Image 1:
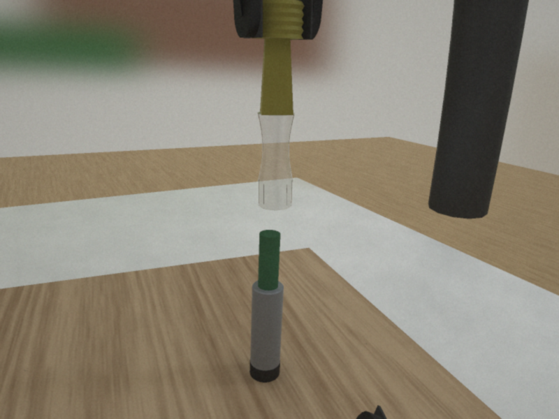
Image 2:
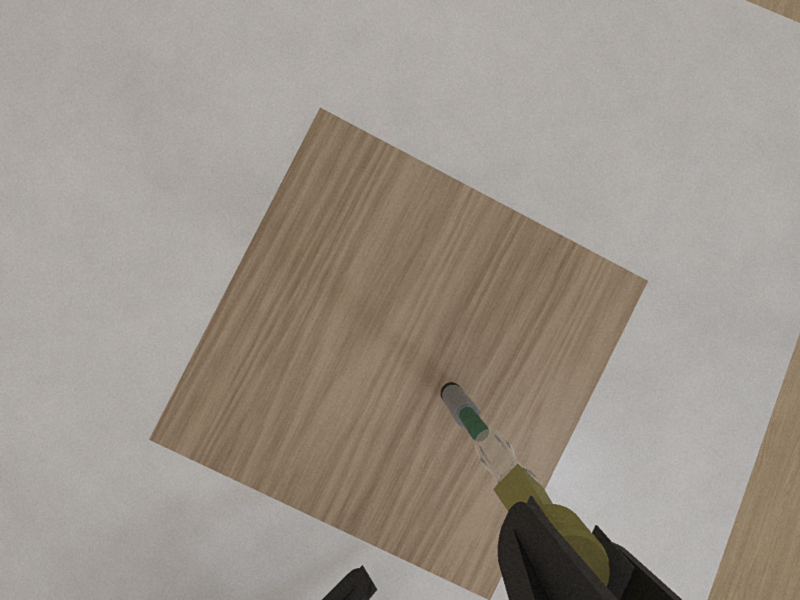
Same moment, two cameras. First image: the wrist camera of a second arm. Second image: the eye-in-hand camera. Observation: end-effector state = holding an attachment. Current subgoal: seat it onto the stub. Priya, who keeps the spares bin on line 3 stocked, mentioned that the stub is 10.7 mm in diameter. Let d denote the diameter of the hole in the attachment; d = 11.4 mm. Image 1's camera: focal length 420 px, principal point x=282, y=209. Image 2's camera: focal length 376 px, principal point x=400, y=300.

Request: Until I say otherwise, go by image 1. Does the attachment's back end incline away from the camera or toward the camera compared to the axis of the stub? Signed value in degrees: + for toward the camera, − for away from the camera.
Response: 2
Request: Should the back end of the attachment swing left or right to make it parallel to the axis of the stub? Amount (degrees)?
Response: right, 2°
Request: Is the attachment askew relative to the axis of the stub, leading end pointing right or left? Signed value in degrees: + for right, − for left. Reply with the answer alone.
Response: 2
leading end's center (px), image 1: x=275, y=204
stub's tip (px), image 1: x=270, y=233
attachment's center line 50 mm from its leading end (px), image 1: x=276, y=100
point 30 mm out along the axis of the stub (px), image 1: x=272, y=175
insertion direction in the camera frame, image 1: [-0.05, 0.95, 0.32]
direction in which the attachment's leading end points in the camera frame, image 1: [-0.02, 0.94, 0.35]
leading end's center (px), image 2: x=490, y=444
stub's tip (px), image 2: x=479, y=431
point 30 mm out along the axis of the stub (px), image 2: x=496, y=454
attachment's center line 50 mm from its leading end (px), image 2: x=523, y=496
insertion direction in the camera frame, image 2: [-0.05, -0.01, 1.00]
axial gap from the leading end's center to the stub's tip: 15.2 mm
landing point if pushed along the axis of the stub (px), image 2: x=482, y=434
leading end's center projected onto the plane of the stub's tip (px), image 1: x=273, y=233
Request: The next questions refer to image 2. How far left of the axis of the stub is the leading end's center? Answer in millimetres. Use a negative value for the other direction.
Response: -1.6
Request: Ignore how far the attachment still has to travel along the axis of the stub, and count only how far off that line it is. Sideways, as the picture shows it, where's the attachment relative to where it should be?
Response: Too far right
